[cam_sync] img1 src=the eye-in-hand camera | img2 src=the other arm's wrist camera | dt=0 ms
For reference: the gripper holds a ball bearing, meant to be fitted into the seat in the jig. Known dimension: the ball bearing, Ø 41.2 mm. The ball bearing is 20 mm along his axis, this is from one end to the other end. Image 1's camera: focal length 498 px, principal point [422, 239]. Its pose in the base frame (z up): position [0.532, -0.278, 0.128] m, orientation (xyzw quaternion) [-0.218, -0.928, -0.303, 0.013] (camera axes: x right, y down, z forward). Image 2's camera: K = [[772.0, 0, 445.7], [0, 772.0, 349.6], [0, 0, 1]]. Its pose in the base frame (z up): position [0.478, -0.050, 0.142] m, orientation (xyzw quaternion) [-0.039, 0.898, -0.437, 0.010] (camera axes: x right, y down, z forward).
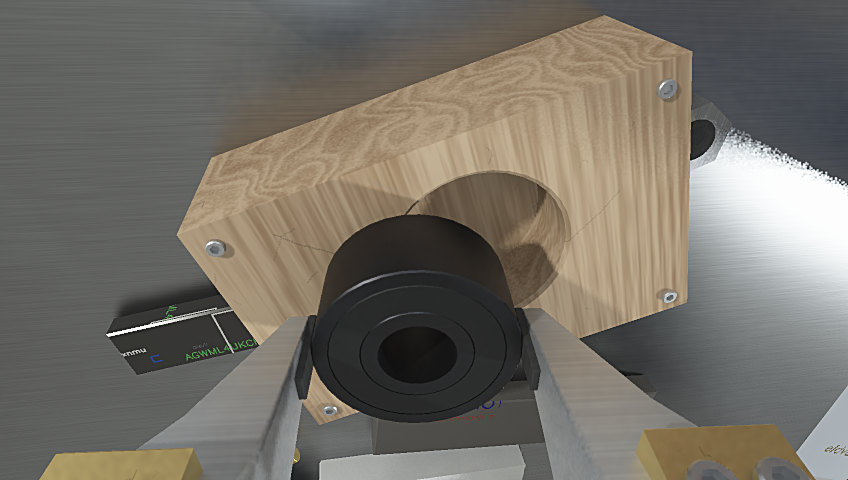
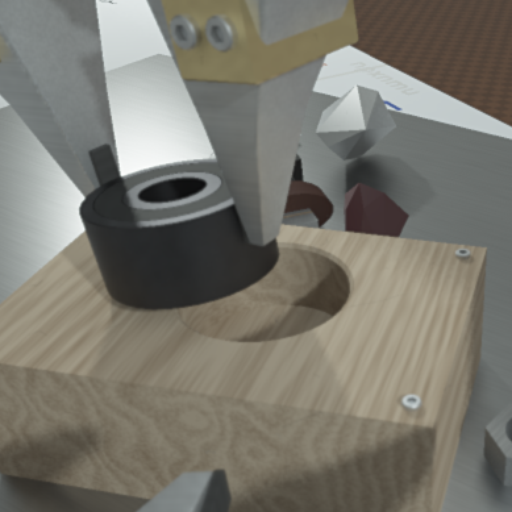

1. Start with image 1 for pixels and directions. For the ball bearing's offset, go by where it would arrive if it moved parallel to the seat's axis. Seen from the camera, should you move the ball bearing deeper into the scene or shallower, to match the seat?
Shallower
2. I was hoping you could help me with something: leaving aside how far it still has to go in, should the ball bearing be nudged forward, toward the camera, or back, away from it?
forward
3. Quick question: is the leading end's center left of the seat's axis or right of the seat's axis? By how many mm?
left, 17.0 mm
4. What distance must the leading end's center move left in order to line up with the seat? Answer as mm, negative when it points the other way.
-17.0
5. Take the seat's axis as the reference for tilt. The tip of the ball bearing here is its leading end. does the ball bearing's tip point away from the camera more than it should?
yes
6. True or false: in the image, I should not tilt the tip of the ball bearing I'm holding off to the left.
False
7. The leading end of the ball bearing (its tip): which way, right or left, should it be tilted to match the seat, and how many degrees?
Left, 6.4°
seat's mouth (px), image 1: [480, 255]
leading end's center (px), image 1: [415, 292]
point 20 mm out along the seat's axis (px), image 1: [505, 313]
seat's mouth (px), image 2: [264, 287]
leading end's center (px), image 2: [194, 266]
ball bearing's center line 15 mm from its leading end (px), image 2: [178, 209]
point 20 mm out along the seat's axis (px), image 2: [252, 214]
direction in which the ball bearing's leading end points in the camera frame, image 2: [0.08, 0.83, 0.55]
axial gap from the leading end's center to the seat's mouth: 4.2 mm
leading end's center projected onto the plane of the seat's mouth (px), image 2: [197, 280]
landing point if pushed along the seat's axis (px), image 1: [412, 281]
